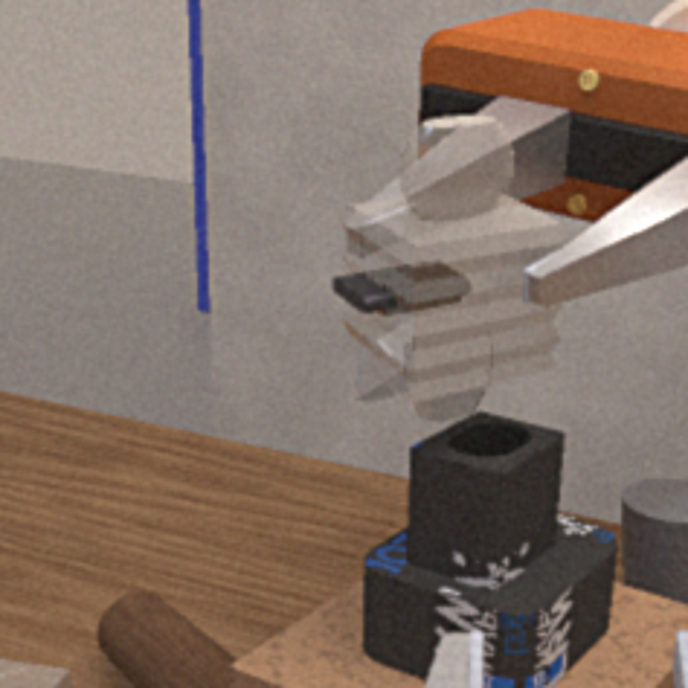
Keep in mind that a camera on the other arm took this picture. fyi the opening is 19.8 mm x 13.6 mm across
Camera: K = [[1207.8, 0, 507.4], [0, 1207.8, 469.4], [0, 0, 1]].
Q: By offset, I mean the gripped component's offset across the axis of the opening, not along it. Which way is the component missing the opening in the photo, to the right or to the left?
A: It's missing it to the left.
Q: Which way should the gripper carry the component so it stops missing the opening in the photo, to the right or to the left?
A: It should carry it to the right.
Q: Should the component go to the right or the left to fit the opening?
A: It should go to the right.
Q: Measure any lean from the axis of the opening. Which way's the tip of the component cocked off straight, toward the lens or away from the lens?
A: Away
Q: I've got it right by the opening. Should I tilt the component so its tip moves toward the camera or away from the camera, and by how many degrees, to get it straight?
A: Tip toward the camera, 8°
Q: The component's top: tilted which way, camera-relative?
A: Toward the camera.
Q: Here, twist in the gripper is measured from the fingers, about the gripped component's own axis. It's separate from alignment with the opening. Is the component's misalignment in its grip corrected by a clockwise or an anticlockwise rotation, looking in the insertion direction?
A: Anticlockwise
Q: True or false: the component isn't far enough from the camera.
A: False
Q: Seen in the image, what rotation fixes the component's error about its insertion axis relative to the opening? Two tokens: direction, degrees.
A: anticlockwise 26
